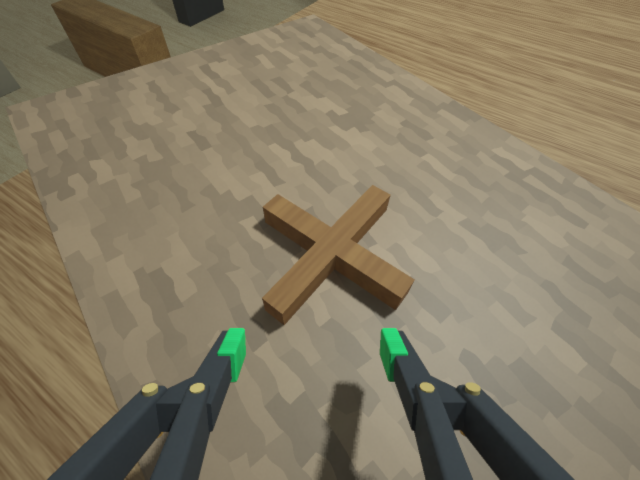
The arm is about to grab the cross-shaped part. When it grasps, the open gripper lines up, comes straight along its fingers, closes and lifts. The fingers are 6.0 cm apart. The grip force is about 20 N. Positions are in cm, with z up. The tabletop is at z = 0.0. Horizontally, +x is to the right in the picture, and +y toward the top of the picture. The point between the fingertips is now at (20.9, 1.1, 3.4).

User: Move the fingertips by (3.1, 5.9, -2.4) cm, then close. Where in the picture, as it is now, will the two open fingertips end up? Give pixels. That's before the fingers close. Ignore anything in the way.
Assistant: (315, 259) and (414, 259)

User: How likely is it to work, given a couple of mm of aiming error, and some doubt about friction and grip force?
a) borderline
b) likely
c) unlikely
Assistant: c

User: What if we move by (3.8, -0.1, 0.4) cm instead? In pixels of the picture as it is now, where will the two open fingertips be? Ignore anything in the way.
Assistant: (331, 342) and (468, 342)

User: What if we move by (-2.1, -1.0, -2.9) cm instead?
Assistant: (209, 381) and (329, 380)

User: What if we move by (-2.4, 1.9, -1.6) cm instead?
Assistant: (209, 314) and (325, 314)

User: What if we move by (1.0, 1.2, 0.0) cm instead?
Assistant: (270, 316) and (398, 316)

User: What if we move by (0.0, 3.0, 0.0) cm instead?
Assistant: (253, 281) and (373, 282)

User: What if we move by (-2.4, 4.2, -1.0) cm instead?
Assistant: (213, 270) and (324, 270)
